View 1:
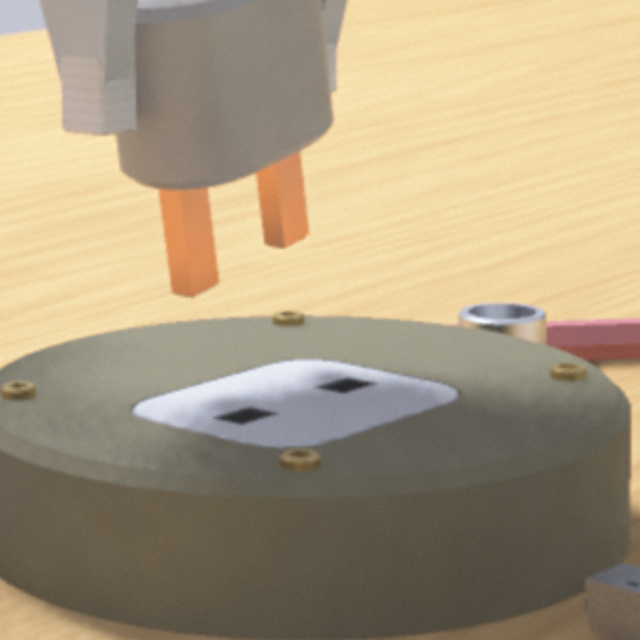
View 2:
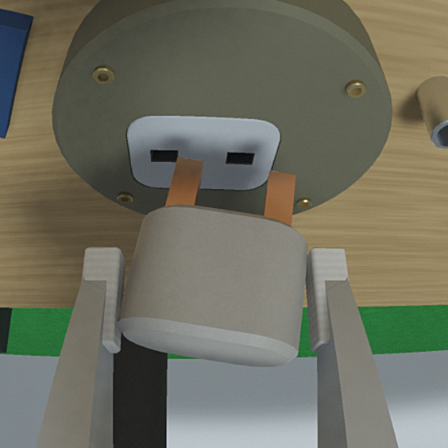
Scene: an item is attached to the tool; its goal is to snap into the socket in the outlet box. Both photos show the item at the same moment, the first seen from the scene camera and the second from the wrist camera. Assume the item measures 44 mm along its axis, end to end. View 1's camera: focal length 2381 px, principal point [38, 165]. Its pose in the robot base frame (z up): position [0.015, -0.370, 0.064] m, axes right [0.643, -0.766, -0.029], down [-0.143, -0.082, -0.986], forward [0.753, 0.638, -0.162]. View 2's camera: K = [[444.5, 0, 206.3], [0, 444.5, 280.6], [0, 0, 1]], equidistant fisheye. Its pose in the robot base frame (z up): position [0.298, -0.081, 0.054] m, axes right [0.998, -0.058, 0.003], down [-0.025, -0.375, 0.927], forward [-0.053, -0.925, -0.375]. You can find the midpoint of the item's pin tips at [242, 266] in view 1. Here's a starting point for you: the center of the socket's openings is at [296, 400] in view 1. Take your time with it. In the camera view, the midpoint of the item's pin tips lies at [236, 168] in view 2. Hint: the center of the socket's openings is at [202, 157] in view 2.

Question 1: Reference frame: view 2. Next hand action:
Swing the item's rear end 10 degrees right, pivoting on its tip. Turn it 3 degrees clockwise, as seen from its rear end. Move the item 9 mm left and 16 mm away from the camera. Then guide it straight in.
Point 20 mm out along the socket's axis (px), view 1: [295, 263]
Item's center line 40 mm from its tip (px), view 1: [211, 7]
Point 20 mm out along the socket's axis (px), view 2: [202, 216]
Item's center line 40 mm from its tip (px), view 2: [209, 329]
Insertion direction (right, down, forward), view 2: [0.00, -0.93, 0.38]
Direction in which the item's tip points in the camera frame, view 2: [0.17, -0.92, 0.36]
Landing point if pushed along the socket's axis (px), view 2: [233, 119]
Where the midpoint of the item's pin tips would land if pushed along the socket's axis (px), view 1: [244, 371]
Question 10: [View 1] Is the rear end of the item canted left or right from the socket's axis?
Left
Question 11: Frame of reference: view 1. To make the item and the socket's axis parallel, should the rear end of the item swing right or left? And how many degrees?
Right, 6 degrees
